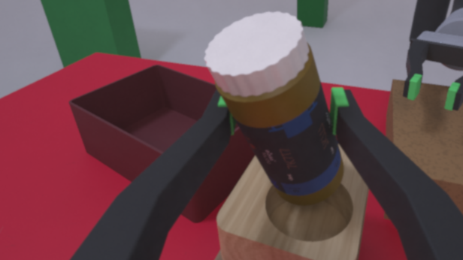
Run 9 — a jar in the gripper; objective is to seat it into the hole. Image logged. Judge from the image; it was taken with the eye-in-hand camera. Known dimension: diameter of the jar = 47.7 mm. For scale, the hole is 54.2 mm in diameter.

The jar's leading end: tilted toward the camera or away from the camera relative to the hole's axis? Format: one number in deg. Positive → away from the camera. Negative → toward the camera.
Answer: 16
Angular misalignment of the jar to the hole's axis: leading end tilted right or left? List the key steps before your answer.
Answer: Leading end at (307, 171)
50 mm back along its center line: (287, 123)
If it were straight, that would be at (310, 106)
The difference has a component of 21.7 px left
At about 1.76 px/mm, that's 21.7 / 1.76 = 12.3 mm
Its top leans asin(12.3 / 50) = 14° that way, so its leading end points right
=> Right
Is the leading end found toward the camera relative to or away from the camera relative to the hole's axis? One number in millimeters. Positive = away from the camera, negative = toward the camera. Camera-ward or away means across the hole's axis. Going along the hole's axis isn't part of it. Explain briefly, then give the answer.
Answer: Leading end at (307, 171), hole at (308, 201)
Gap along the axis ≈ 9.1 mm
Pushed straight in, it lands at (307, 182)
Its miss has a component of 19.7 px away from the camera
Scale that way ≈ 1.2 px/mm
Offset = 19.7 / 1.2 = 16.4 mm
=> 16.4
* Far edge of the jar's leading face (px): (307, 144)
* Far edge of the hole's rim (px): (310, 170)
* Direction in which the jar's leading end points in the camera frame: [0.26, 0.72, 0.64]
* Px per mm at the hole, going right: 1.6
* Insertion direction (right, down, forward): [-0.01, 0.89, 0.45]
